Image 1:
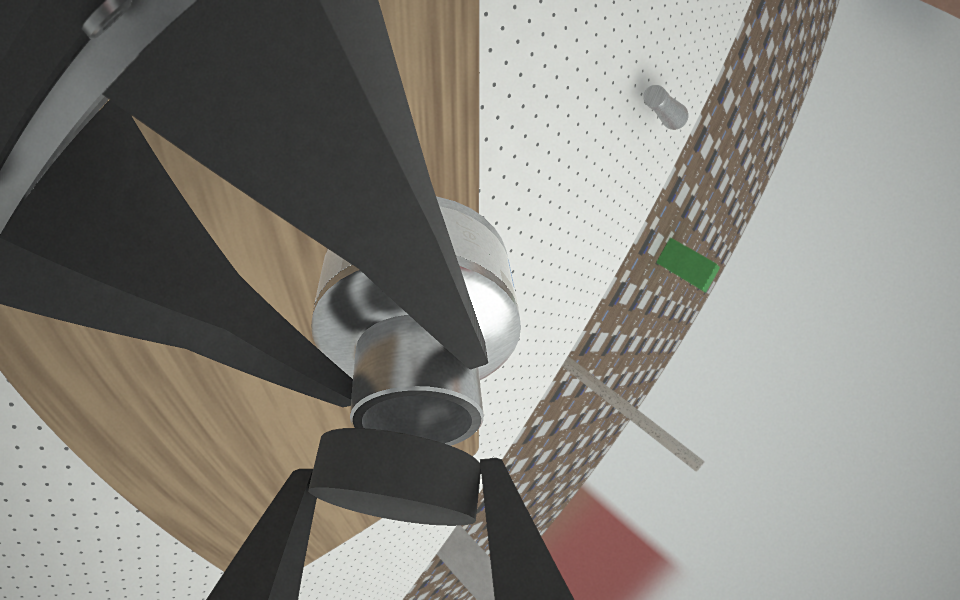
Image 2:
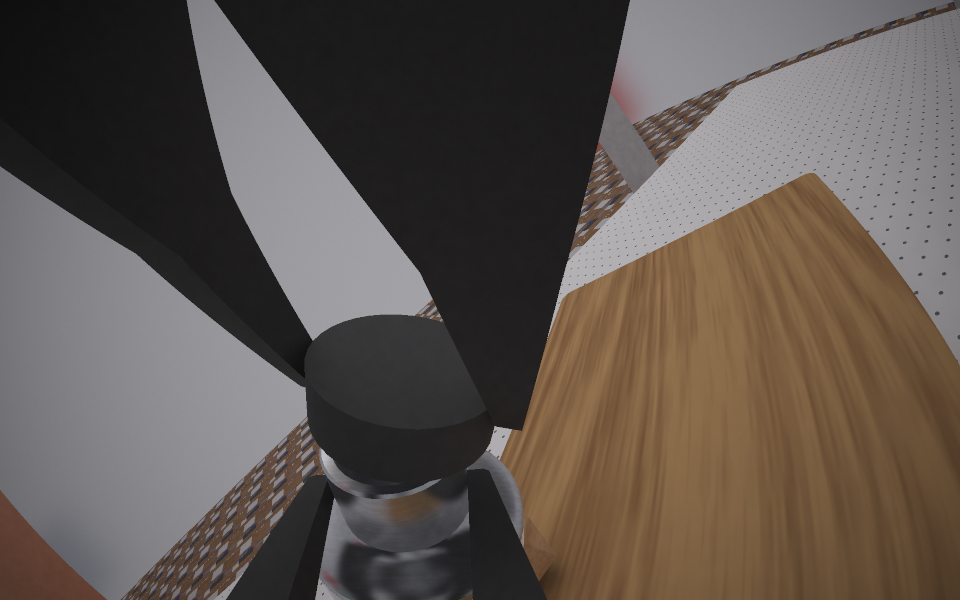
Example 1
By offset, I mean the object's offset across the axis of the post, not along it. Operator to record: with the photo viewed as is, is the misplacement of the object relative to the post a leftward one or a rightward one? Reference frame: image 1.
Leftward
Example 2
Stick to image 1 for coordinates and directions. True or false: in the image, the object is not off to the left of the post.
False
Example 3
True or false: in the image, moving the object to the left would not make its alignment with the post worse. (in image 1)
False
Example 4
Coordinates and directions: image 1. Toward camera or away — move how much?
0.7 mm toward the camera.
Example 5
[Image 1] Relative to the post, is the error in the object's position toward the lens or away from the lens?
Away from the lens
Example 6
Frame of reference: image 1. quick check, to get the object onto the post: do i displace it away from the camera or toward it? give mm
toward the camera, 0.7 mm
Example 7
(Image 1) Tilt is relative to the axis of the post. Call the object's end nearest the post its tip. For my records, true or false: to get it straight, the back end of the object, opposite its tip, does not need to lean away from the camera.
True
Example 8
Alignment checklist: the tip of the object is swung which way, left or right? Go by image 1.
right
